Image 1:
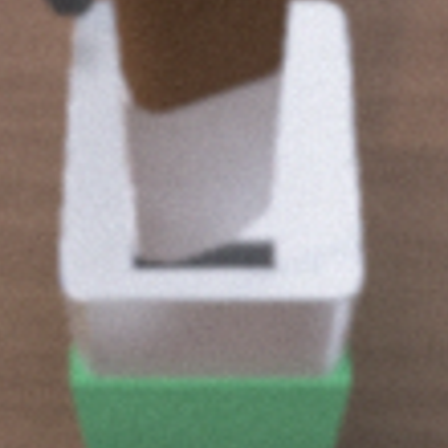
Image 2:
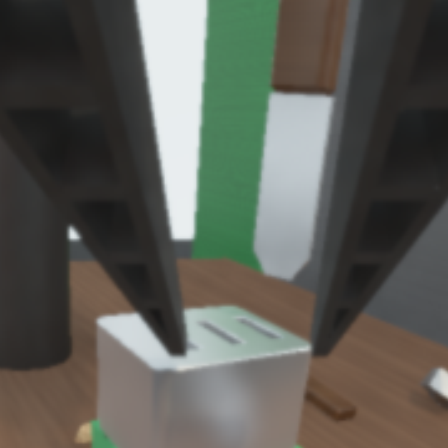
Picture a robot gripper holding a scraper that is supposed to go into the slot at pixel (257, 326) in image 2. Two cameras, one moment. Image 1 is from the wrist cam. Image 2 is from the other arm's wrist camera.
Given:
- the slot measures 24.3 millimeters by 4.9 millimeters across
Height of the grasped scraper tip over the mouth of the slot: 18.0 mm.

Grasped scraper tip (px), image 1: [202, 248]
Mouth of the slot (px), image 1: [204, 253]
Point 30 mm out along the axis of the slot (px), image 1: [204, 176]
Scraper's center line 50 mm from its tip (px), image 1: [202, 92]
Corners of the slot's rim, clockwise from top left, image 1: [133, 240], [275, 240], [276, 267], [132, 267]
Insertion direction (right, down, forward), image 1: [0.00, 0.55, 0.84]
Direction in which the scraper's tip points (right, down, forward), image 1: [0.00, 0.55, 0.84]
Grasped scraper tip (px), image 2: [278, 277]
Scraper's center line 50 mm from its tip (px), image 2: [298, 119]
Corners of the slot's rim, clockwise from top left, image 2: [233, 317], [243, 316], [283, 336], [272, 338]
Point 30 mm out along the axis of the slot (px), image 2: [267, 242]
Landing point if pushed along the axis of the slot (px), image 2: [272, 325]
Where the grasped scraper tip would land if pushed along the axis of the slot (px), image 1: [202, 291]

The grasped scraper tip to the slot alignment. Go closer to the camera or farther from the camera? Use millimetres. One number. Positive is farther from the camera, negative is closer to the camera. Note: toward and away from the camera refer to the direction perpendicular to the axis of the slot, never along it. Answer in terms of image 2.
-4

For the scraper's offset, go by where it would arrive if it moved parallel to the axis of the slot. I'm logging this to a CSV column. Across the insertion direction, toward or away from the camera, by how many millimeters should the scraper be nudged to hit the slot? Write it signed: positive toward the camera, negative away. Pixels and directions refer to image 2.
4

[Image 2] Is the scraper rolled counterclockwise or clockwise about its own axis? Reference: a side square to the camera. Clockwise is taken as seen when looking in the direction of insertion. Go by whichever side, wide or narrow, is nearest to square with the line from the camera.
Clockwise

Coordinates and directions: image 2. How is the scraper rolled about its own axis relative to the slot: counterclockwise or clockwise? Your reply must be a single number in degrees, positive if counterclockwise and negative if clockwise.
22
